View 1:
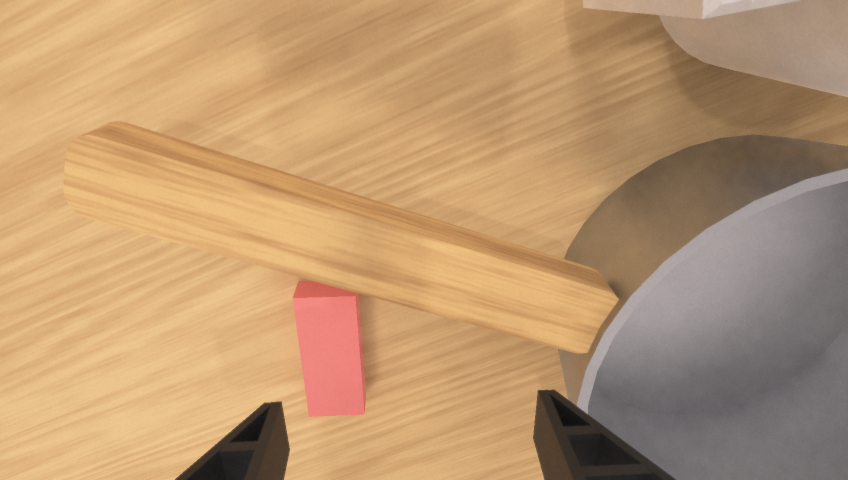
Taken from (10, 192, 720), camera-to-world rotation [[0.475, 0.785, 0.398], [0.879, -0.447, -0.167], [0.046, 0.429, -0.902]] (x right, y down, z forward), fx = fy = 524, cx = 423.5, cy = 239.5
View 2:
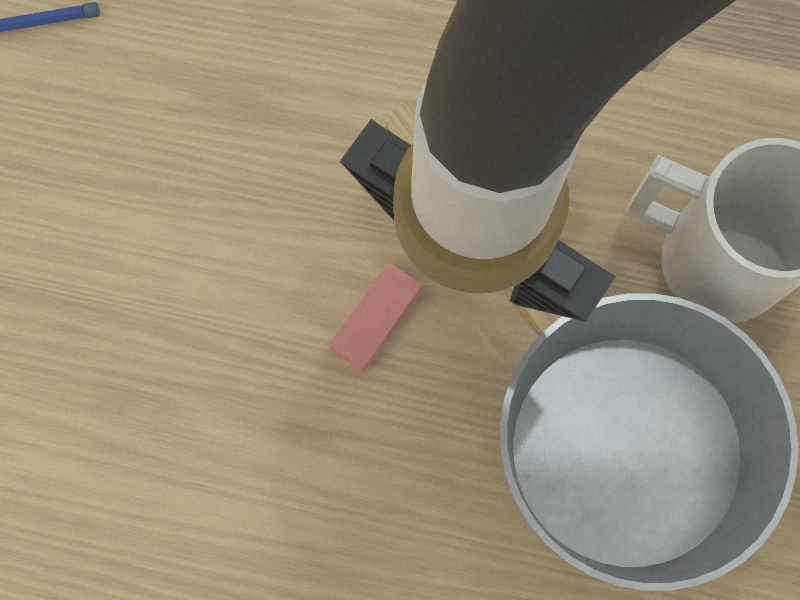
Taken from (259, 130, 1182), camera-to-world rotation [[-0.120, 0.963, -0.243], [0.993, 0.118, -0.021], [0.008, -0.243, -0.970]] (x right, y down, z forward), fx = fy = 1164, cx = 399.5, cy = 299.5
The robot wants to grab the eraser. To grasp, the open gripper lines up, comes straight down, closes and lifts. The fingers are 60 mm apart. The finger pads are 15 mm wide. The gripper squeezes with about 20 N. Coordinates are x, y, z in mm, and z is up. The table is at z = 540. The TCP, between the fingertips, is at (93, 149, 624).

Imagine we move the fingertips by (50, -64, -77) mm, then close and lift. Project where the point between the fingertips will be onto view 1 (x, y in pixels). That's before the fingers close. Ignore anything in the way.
(333, 421)

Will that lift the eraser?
No.
